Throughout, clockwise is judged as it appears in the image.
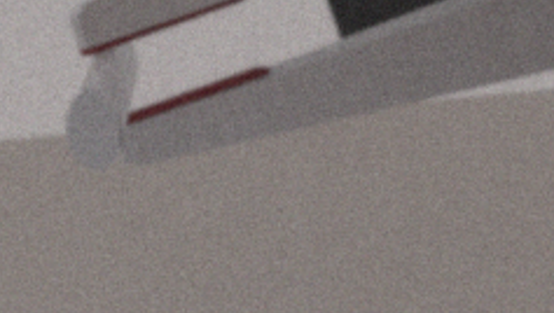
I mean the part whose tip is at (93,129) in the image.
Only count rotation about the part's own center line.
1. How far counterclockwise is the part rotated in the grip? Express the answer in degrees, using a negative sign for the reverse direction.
-13

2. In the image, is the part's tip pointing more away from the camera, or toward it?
toward

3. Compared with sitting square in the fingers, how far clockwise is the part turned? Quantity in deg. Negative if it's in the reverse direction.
13
